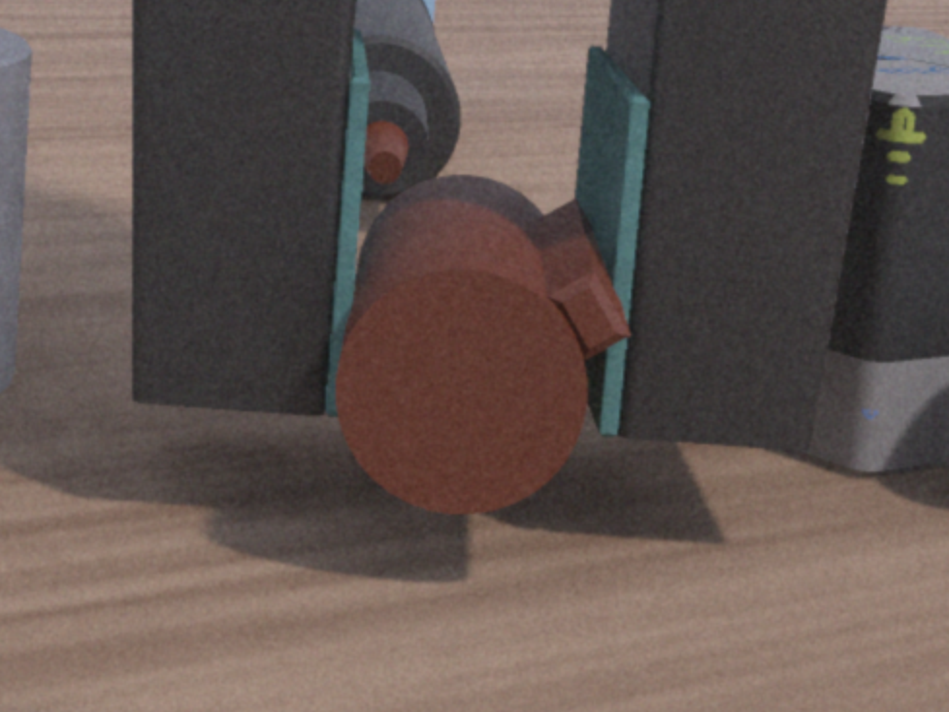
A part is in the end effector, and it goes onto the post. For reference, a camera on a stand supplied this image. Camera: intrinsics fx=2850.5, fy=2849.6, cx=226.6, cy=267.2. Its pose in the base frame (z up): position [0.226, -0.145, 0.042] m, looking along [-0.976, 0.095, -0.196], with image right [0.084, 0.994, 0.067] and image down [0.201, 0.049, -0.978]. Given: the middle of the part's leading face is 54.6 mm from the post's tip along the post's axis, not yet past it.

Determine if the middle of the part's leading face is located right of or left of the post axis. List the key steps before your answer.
Leading end at (460, 276), post at (385, 167)
Gap along the axis ≈ 54.6 mm
Pushed straight on, it lands at (423, 135)
Its miss has a component of 37.9 px right
Scale that way ≈ 13.1 px/mm
Offset = 37.9 / 13.1 = 2.9 mm
Final answer: Right
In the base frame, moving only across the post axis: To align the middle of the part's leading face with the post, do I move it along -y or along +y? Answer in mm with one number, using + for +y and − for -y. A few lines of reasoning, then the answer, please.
Move right ≈ -2.9 mm, along [0.11, 0.99, 0.07]
Move down in the image ≈ 2.5 mm, along [0.01, 0.07, -1.00]
y: -2.9 × 0.99 + 2.5 × 0.07 = -2.7 mm
Final answer: -2.7
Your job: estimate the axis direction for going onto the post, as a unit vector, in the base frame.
[-0.99, 0.11, 0.00]
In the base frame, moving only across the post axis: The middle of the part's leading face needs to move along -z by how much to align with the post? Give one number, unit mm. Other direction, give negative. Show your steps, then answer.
Move right ≈ -2.9 mm, along [0.11, 0.99, 0.07]
Move down in the image ≈ 2.5 mm, along [0.01, 0.07, -1.00]
z: -2.9 × 0.07 + 2.5 × -1.0 = -2.7 mm
Final answer: 2.7
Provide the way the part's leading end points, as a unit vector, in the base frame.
[-0.99, 0.16, 0.00]
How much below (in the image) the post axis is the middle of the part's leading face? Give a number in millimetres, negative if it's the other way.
-2.5
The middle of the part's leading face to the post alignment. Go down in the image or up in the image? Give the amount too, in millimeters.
2.5 mm down
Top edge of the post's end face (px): (385, 151)
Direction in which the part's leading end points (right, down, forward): [0.08, -0.19, 0.98]
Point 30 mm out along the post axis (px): (397, 240)
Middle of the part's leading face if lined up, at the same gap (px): (409, 318)
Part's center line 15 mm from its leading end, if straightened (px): (475, 332)
